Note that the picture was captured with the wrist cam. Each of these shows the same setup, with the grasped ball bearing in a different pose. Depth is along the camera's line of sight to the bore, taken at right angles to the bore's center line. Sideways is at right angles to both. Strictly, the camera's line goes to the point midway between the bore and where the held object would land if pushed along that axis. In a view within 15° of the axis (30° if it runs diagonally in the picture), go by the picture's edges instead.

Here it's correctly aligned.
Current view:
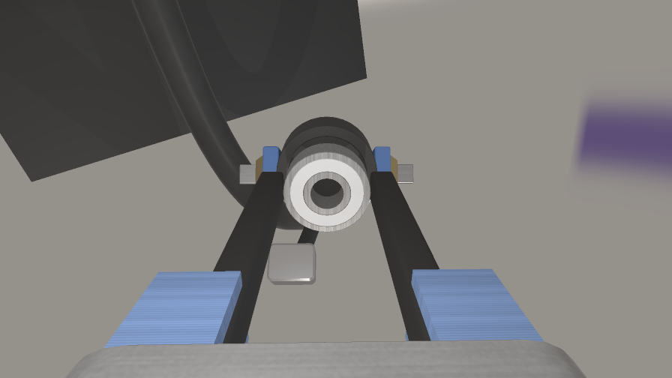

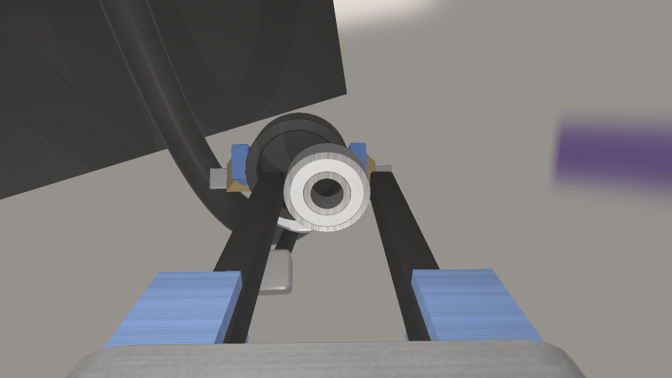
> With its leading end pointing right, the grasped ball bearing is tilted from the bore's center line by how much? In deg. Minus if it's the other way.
3

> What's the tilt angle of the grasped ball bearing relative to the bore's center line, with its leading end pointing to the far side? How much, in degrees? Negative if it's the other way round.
-3

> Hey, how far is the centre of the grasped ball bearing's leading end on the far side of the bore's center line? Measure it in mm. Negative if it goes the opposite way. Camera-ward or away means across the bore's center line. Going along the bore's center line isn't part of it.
5.6

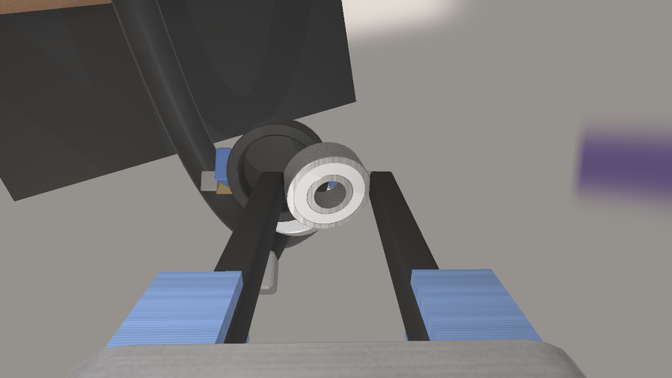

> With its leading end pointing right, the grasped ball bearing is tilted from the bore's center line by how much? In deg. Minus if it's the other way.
-16

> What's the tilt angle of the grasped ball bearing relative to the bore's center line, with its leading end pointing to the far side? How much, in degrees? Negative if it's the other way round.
-12

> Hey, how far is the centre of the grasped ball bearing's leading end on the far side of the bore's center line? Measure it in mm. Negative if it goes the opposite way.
-7.0

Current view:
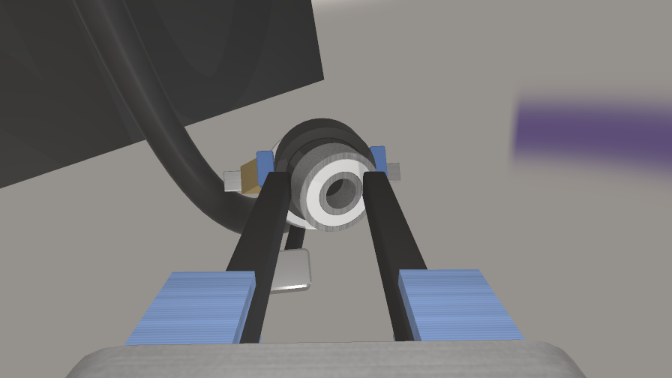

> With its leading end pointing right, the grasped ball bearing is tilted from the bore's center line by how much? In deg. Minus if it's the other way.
-13

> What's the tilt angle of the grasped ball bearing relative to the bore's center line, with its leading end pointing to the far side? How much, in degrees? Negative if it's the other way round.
-8

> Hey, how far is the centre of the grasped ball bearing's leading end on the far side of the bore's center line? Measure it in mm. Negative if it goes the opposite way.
-0.2

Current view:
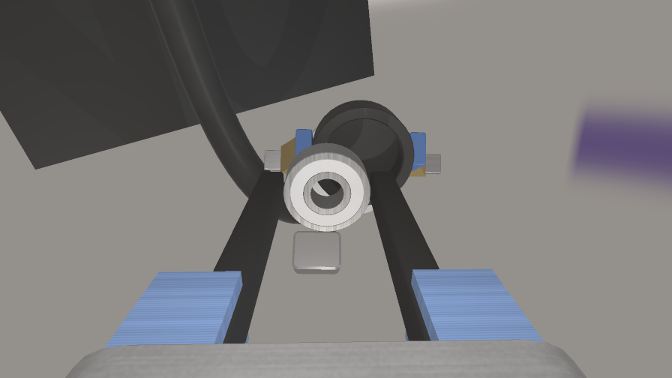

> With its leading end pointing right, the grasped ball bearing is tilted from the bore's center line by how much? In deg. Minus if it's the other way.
-1

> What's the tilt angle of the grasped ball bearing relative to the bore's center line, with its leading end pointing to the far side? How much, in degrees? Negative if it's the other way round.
-1

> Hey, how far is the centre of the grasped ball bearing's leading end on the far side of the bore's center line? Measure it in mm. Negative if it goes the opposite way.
6.8

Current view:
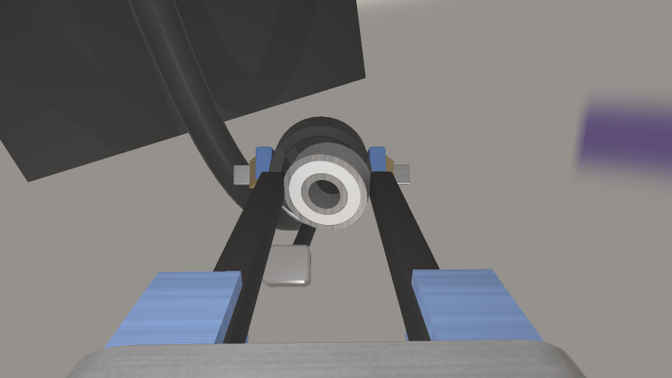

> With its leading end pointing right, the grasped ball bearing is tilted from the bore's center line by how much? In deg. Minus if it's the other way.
13

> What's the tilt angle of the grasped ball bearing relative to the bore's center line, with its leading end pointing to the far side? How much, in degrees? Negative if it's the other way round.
-6

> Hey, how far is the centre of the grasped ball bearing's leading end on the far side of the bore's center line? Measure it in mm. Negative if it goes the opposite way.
-0.4

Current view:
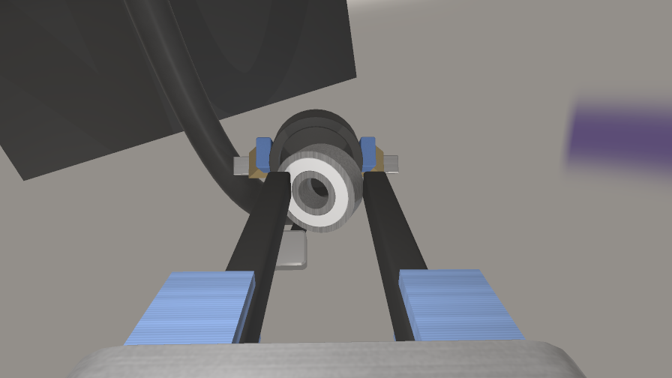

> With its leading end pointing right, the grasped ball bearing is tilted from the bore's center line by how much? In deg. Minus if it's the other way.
24

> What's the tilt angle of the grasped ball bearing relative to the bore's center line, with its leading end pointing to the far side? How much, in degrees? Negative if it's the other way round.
1

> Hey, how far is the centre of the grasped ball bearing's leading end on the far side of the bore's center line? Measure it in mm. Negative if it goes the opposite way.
1.7

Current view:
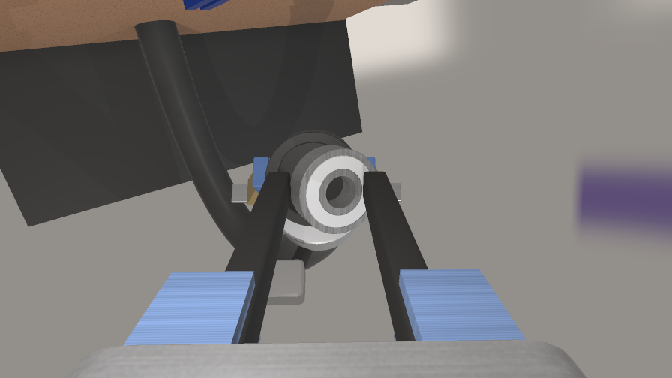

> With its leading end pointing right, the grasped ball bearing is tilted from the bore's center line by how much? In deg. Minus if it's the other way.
-23

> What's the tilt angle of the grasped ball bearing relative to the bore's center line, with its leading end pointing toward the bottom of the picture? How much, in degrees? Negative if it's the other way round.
-1

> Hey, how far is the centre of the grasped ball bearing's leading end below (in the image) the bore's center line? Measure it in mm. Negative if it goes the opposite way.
-1.1
